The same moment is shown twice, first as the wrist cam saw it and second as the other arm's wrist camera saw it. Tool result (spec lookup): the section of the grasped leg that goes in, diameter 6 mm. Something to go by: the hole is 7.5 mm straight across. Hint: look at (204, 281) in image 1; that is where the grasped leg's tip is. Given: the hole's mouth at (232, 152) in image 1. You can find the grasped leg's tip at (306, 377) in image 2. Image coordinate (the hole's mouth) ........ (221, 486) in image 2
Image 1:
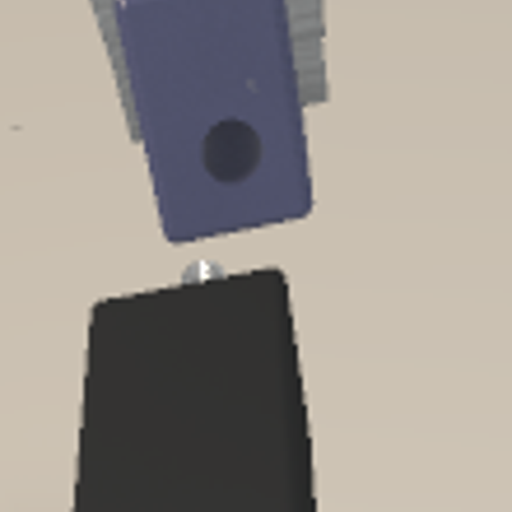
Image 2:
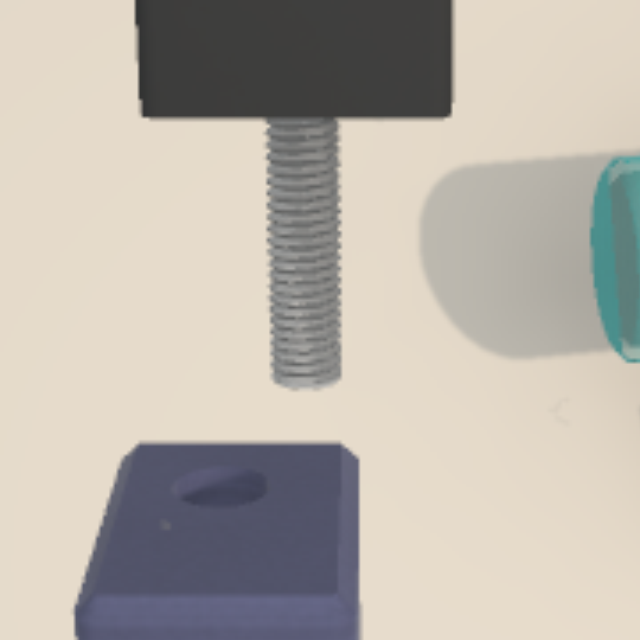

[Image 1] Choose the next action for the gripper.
Move the grasped leg 3.7 mm to the right and 14.0 mm toward the viewer. Then slide it straight in.
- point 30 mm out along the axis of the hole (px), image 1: (235, 265)
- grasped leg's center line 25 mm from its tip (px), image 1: (204, 382)
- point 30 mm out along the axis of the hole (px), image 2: (206, 95)
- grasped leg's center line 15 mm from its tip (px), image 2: (303, 200)
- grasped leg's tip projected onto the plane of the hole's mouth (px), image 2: (307, 422)
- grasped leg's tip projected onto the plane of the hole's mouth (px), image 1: (204, 267)
